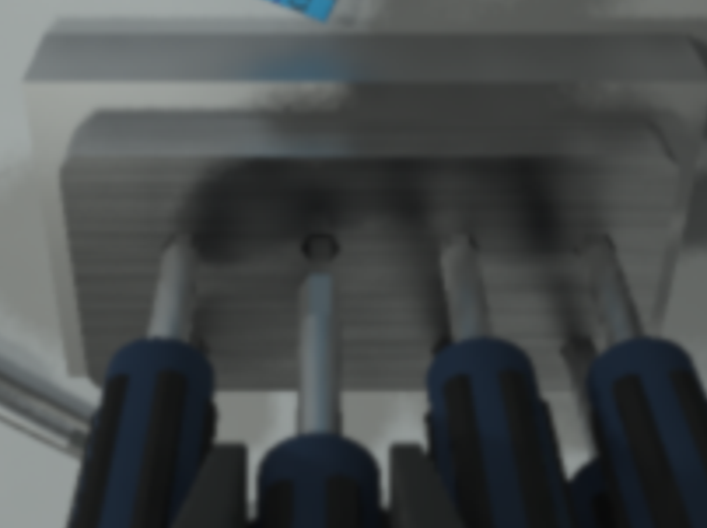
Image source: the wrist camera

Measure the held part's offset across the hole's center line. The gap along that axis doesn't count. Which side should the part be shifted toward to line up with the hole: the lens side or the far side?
the far side
